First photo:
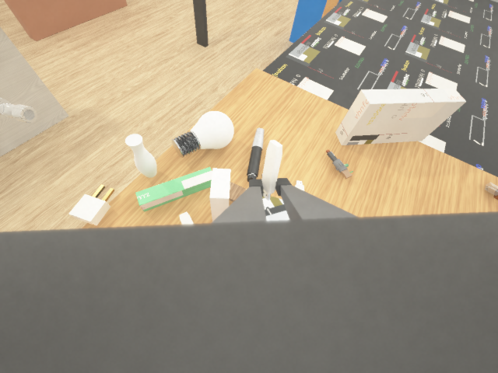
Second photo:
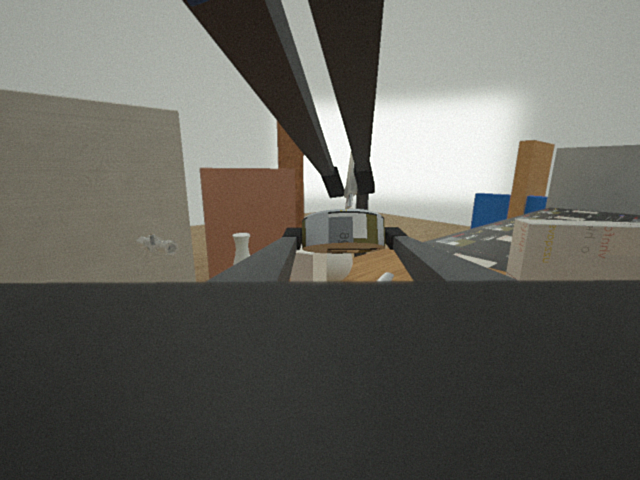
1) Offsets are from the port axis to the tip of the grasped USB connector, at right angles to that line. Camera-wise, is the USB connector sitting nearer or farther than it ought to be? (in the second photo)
farther
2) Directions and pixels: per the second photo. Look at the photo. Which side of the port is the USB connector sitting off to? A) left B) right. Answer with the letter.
A
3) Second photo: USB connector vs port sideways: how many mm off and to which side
0.9 mm, left
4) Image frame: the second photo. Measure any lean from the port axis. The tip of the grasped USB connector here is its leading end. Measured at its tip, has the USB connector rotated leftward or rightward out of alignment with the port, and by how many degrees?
Leftward, 9°
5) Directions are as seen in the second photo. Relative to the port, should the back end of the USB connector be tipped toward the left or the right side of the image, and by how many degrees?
Toward the left side, 9 degrees
